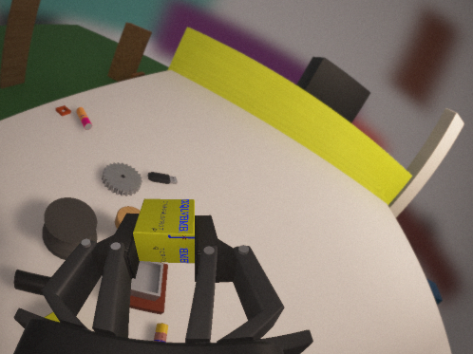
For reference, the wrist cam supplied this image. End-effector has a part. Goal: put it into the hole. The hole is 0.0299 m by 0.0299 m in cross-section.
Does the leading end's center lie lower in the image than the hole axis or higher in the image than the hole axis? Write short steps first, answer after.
Leading end at [169, 244], hole at [143, 274]
Gap along the axis ≈ 83.8 mm
Pushed straight in, it lands at [134, 291]
Its miss has a component of 18.2 px toward the bottom of the picture
Scale that way ≈ 1.01 px/mm
Offset = 18.2 / 1.01 = 18.0 mm
So: Lower
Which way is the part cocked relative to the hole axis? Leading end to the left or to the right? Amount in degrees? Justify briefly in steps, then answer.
Leading end at [169, 244]
20 mm back along its center line: [166, 217]
If it were straight, that would be at [182, 224]
The difference has a component of 15.9 px to the left
At about 1.92 px/mm, that's 15.9 / 1.92 = 8.3 mm
Its tail end leans asin(8.3 / 20) = 25° that way, so its leading end points to the right
So: 25° right
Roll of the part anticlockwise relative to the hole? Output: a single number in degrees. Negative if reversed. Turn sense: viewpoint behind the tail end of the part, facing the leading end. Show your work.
Across its leading end, its midline runs from [145, 242] to [193, 244]
Matched to the hole, that would run from [144, 243] to [193, 243]
So it's rolled about 2° clockwise
So: -2
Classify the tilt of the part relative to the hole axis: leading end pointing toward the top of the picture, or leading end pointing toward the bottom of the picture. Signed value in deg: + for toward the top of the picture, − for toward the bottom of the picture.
-9
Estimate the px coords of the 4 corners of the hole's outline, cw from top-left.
[129, 256], [161, 264], [158, 293], [123, 284]
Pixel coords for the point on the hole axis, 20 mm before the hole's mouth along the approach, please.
[149, 265]
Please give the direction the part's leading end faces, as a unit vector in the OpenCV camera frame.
[0.00, 0.94, 0.35]
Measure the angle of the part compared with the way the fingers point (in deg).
90
